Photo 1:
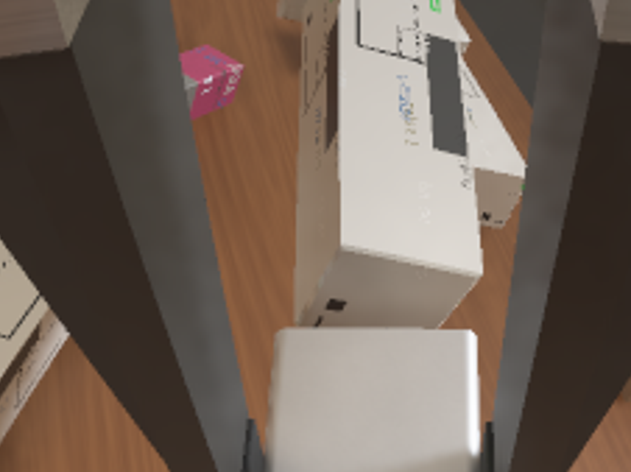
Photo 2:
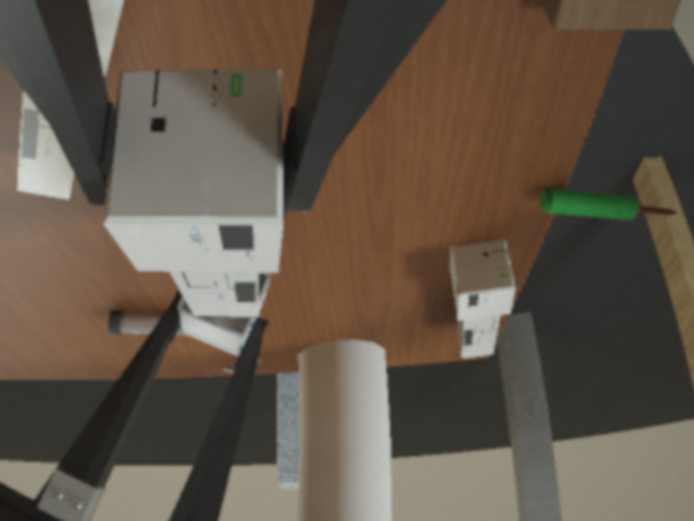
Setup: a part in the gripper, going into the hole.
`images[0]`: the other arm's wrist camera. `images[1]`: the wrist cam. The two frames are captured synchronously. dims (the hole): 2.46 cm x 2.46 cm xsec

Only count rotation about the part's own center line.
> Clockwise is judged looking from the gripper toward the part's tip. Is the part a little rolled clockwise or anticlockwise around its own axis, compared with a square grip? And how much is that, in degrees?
0°
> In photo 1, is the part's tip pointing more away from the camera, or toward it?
Toward
